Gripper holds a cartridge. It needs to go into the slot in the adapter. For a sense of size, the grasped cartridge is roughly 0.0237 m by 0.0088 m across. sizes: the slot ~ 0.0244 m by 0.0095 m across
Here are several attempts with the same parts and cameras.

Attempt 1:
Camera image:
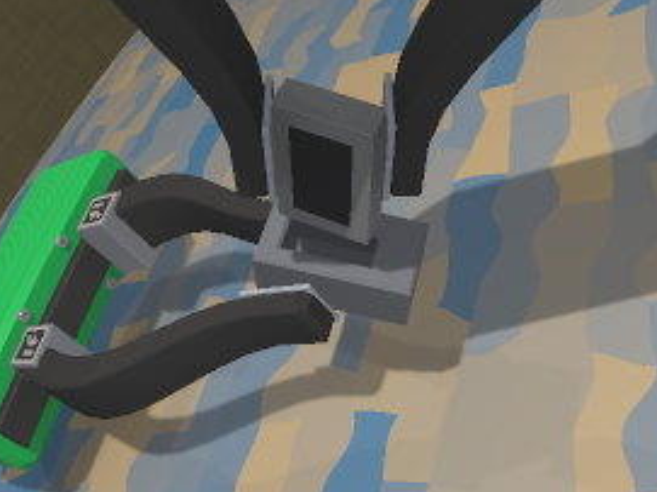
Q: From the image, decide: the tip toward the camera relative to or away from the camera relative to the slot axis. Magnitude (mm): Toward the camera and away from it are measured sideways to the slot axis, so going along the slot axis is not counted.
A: 2 mm toward
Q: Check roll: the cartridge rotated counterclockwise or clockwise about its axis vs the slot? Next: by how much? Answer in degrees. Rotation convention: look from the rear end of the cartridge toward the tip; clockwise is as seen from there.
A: 9° clockwise
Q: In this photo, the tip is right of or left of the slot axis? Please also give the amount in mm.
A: 0 mm
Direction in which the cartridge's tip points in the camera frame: [-0.02, 0.51, 0.86]

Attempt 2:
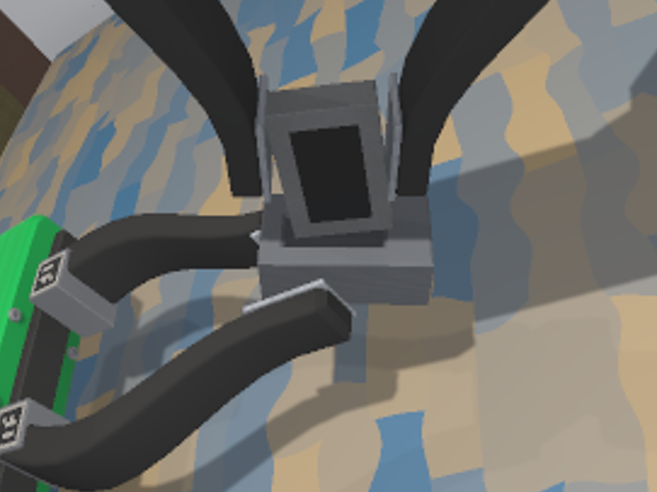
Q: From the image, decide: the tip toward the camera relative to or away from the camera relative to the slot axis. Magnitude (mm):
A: 1 mm away
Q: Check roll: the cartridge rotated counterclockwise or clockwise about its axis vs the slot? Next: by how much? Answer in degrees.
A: 1° counterclockwise
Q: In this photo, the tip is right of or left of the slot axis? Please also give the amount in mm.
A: 2 mm right
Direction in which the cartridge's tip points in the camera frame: [0.12, 0.60, 0.79]

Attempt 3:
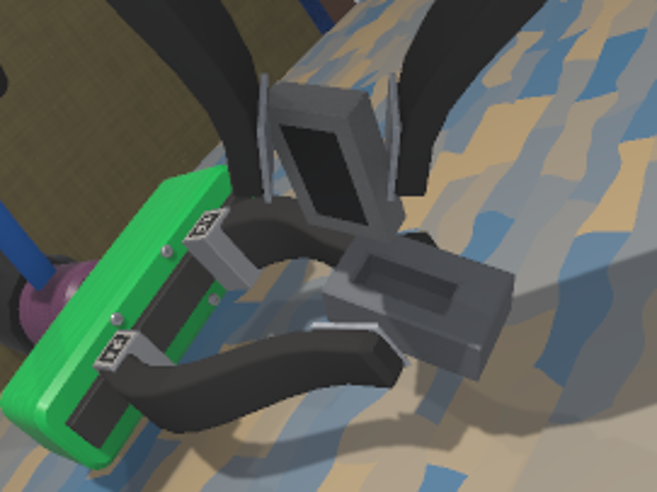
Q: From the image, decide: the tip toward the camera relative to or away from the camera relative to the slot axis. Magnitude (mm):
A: 12 mm away
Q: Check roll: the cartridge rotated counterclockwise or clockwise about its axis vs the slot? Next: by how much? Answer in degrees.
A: 2° clockwise
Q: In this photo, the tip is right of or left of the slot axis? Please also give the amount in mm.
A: 10 mm left
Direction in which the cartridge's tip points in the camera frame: [0.26, 0.61, 0.75]

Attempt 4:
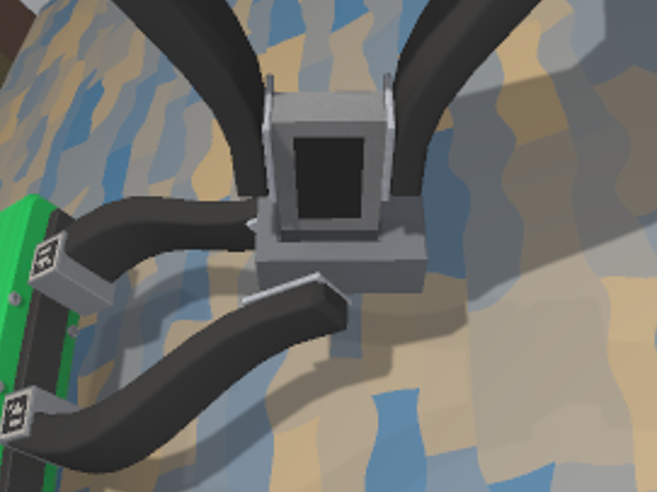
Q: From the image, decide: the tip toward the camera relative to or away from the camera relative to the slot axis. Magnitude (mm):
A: 0 mm
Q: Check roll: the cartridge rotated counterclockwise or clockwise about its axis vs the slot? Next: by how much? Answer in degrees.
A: 0°
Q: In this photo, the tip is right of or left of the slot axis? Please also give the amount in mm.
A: 0 mm
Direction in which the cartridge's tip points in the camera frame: [-0.02, 0.51, 0.86]

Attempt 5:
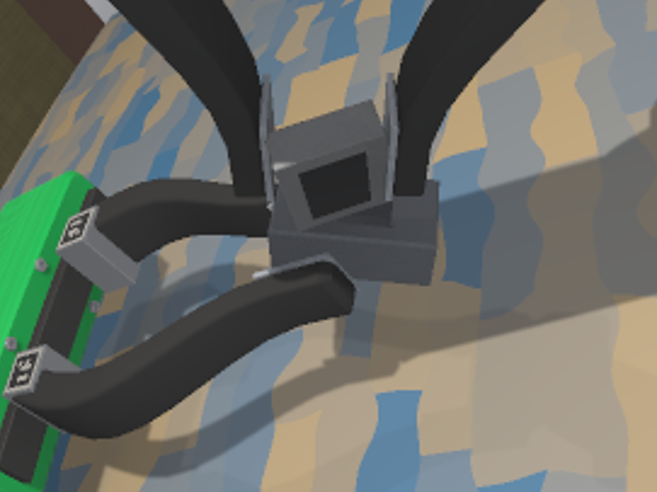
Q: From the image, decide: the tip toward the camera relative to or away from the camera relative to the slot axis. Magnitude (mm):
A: 2 mm toward
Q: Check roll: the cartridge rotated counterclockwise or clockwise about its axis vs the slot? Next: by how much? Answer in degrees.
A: 24° counterclockwise
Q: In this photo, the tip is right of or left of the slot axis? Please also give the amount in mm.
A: 2 mm left
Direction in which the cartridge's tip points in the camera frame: [0.06, 0.24, 0.97]

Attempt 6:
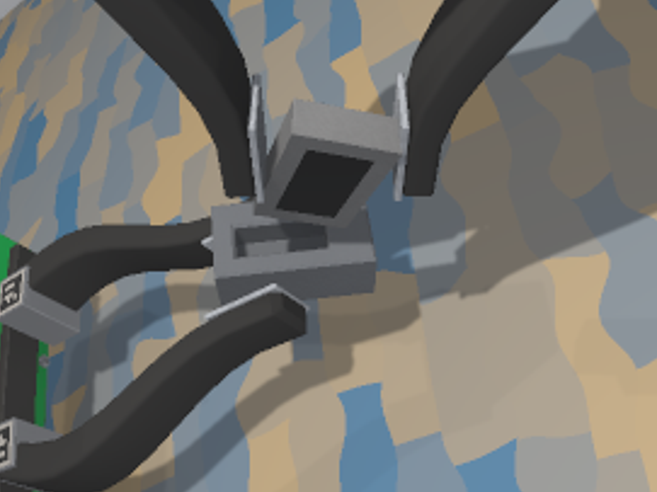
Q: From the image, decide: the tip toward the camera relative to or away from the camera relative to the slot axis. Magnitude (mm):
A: 1 mm toward
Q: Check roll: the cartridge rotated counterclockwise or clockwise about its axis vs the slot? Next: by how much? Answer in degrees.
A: 7° clockwise
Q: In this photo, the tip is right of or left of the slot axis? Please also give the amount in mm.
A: 6 mm right
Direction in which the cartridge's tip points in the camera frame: [-0.32, 0.33, 0.89]

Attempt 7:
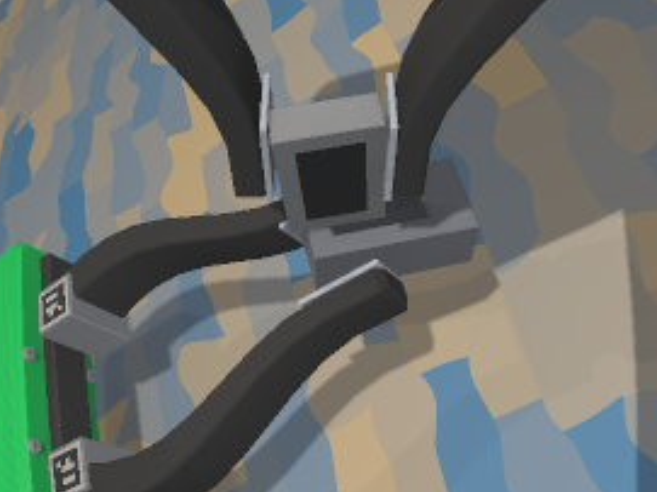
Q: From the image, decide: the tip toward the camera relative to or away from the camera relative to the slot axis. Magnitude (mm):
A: 2 mm toward
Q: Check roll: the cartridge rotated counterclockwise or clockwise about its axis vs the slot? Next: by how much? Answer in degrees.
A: 4° clockwise
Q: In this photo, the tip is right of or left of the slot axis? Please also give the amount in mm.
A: 10 mm left
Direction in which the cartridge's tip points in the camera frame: [0.04, 0.40, 0.92]
